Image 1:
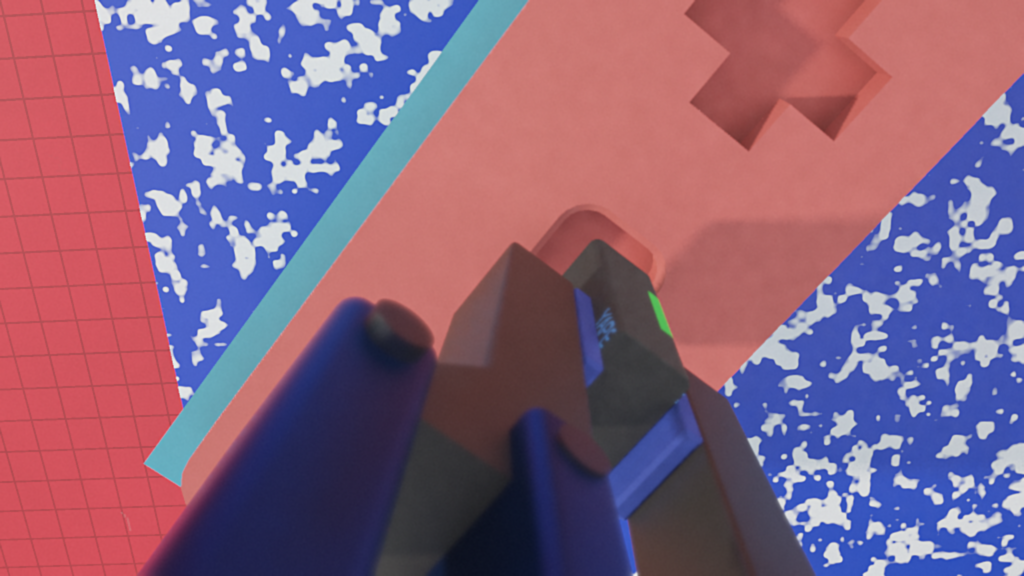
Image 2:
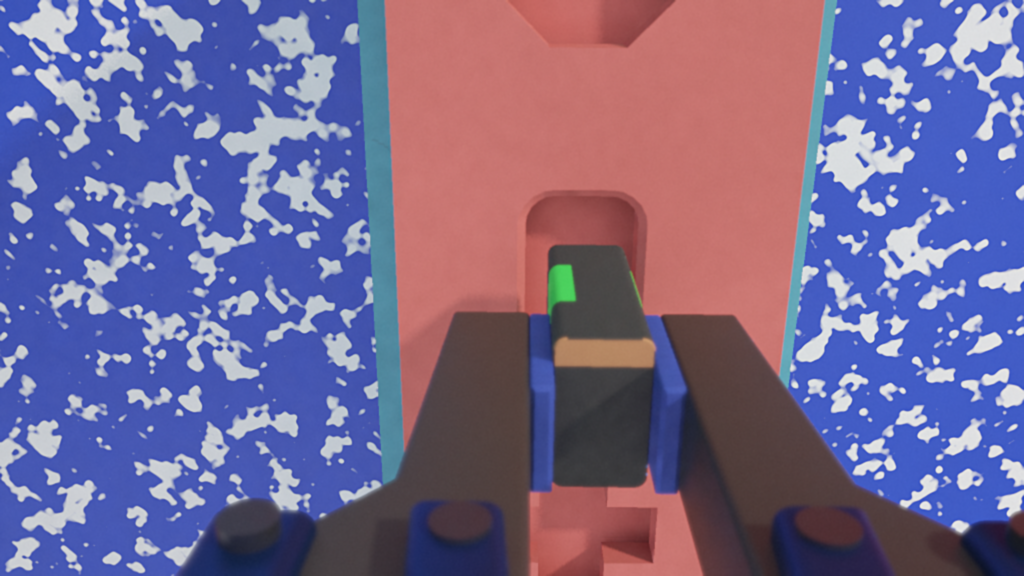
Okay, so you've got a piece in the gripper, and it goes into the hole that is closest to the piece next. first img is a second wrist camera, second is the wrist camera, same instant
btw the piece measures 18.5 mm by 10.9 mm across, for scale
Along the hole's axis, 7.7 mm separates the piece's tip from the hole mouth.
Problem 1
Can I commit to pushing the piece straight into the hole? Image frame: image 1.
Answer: Yes. It's lined up and straight, so guide it straight in.
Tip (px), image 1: [584, 304]
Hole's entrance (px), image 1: [575, 294]
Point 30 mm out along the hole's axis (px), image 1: [585, 380]
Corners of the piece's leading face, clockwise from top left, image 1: [596, 234], [654, 279], [573, 371], [515, 329]
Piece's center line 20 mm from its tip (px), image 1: [593, 364]
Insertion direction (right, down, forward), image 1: [0.03, -0.34, 0.94]
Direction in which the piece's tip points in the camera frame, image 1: [0.02, -0.35, 0.94]
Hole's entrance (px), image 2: [580, 276]
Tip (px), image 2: [584, 305]
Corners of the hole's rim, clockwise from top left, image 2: [525, 197], [641, 198], [632, 350], [524, 350]
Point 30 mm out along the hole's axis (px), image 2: [597, 360]
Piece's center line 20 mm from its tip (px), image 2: [593, 364]
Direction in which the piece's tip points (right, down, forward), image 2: [0.02, -0.35, 0.94]
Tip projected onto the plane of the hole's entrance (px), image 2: [580, 286]
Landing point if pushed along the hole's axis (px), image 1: [581, 286]
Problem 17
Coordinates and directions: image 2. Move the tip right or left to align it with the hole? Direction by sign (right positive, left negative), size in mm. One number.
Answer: 0.3
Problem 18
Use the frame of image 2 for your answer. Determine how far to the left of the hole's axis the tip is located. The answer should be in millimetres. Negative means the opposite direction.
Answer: 0.3
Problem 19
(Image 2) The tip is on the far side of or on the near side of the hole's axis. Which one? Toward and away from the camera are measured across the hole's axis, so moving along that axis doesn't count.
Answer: Far side
